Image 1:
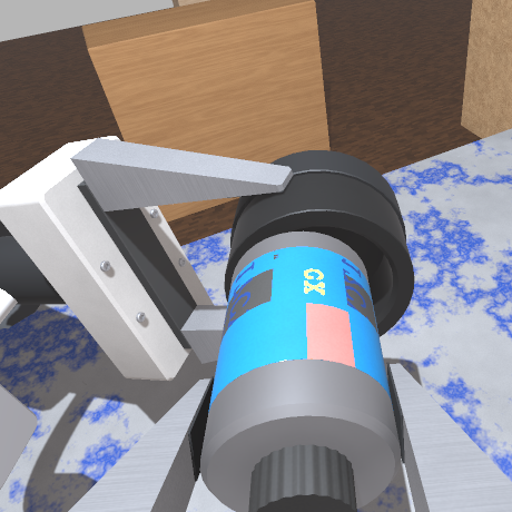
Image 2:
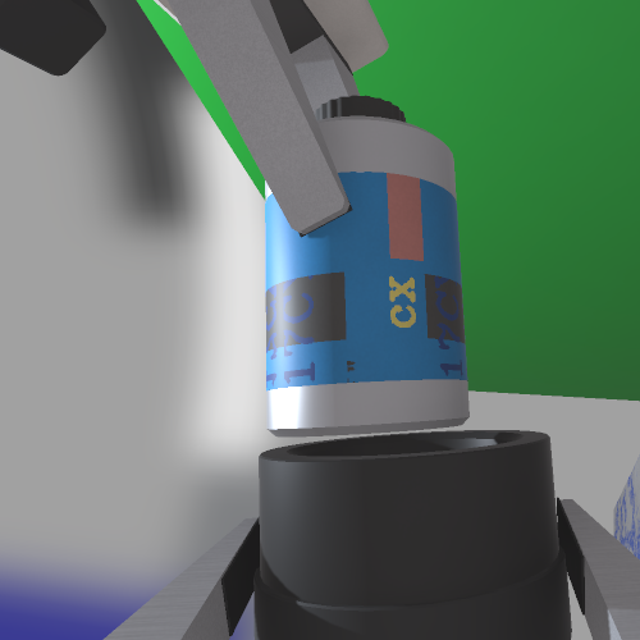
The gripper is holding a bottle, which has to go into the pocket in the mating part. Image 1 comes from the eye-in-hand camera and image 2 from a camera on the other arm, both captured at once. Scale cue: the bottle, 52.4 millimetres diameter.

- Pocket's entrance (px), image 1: [320, 290]
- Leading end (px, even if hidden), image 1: [300, 284]
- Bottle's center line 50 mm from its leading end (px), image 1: [301, 391]
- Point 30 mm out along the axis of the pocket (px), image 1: [322, 346]
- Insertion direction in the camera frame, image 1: [-0.06, -0.53, 0.85]
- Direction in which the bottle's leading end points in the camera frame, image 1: [-0.08, -0.53, 0.85]
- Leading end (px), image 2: [371, 429]
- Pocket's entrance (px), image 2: [407, 441]
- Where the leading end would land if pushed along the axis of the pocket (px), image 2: [371, 445]
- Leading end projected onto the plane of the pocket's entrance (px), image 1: [300, 277]

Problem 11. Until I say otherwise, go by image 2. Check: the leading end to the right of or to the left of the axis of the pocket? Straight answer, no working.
Left

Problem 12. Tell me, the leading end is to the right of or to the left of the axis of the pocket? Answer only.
Left

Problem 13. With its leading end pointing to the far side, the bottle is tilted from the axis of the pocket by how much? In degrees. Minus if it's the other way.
-1.2

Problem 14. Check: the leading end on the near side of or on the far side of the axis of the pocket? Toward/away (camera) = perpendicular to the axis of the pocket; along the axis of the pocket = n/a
Near side

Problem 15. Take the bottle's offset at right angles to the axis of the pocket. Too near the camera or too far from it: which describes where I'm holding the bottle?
Too near the camera.

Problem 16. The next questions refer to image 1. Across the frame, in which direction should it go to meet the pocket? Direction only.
right
